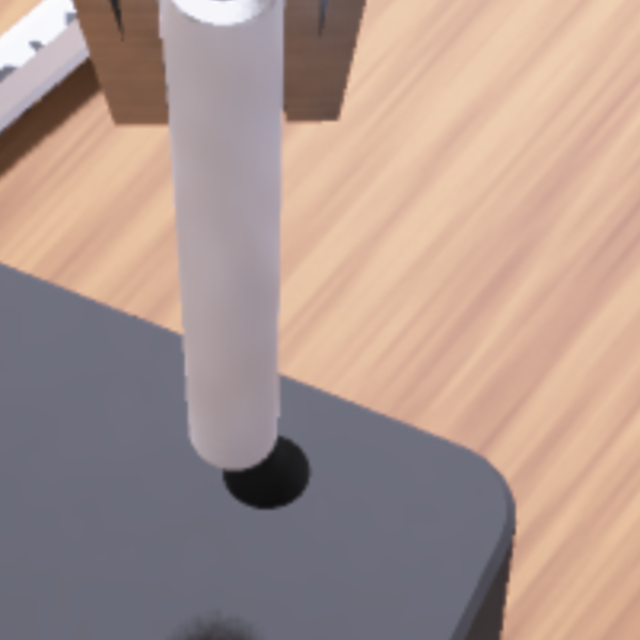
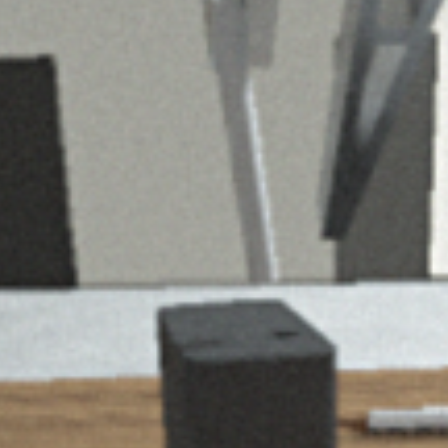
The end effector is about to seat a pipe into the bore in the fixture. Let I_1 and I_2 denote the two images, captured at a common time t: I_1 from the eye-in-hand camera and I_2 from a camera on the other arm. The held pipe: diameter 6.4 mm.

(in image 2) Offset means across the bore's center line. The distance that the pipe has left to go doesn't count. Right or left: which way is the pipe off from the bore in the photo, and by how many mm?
Left, 4.4 mm
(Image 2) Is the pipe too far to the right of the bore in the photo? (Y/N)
N
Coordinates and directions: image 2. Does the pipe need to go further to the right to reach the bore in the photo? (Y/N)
Y
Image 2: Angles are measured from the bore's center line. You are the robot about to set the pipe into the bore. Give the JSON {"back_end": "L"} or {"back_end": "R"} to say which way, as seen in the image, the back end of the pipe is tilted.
{"back_end": "L"}
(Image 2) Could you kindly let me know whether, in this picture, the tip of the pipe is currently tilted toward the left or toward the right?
The tip is tilted toward the right.
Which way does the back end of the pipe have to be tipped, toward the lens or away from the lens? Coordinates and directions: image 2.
Away from the lens
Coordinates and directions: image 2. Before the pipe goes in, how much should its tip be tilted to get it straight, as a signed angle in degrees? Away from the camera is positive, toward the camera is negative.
-7°
